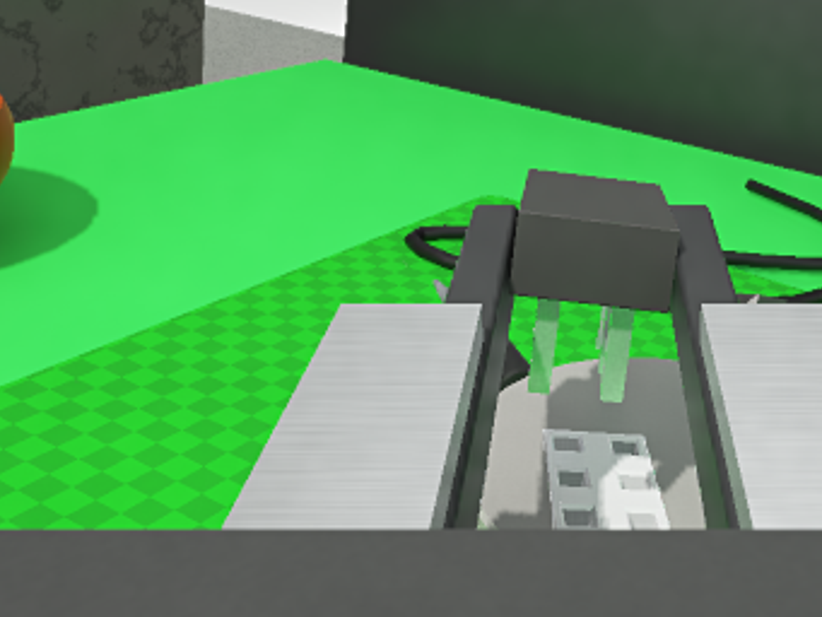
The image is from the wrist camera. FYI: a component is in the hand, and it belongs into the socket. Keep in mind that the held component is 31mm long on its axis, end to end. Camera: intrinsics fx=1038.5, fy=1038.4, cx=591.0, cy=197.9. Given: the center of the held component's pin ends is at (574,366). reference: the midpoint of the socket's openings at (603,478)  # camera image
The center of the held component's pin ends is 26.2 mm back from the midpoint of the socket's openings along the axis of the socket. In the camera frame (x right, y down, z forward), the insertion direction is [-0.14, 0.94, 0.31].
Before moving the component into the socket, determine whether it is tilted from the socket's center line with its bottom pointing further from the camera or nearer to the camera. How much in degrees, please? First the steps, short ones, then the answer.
If it were straight, the component would be seen about 63° from end-on
It's seen about 69° from end-on
Its top leans 69 - 63 = 6° further from the camera, so its bottom points nearer to the camera
Answer: nearer, 6 deg

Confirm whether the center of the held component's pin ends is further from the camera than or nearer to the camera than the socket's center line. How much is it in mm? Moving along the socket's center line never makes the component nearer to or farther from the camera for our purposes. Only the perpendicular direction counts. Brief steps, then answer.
Bottom at (574,366), socket at (603,478)
Gap along the axis ≈ 26.2 mm
Pushed straight in, it lands at (554,493)
Its miss has a component of 23.2 px nearer to the camera
Scale that way ≈ 3.06 px/mm
Offset = 23.2 / 3.06 = 7.6 mm
Answer: nearer, 7.6 mm

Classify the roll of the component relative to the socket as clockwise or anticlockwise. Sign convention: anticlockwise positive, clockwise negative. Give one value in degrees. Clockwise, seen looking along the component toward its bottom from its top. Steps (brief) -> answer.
Across its bottom, its midline runs from (530,361) to (618,371)
Matched to the socket, that would run from (530,363) to (617,370)
So it's rolled about 6° clockwise
Answer: -6

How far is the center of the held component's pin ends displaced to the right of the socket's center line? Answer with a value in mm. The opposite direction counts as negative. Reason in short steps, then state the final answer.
Bottom at (574,366), socket at (603,478)
Gap along the axis ≈ 26.2 mm
Pushed straight in, it lands at (554,493)
Its miss has a component of 45.6 px to the left
Scale that way ≈ 5.34 px/mm
Offset = 45.6 / 5.34 = 8.5 mm
Answer: -8.5

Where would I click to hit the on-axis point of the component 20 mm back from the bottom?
(588,257)

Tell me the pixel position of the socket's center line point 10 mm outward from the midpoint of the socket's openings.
(611,432)

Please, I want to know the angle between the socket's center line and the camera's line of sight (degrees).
57 deg

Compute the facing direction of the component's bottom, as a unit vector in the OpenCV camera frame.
[-0.13, 0.97, 0.20]

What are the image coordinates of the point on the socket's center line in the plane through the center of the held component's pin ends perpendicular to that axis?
(624,355)
